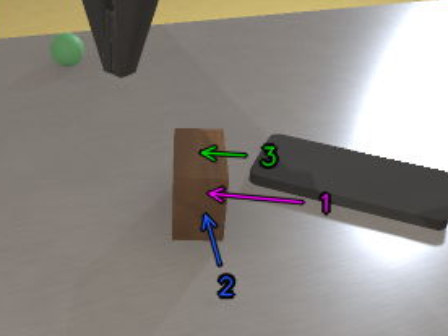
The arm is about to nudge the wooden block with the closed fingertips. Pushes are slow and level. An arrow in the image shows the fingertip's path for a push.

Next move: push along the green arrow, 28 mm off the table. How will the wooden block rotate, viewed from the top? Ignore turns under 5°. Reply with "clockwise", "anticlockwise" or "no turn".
anticlockwise
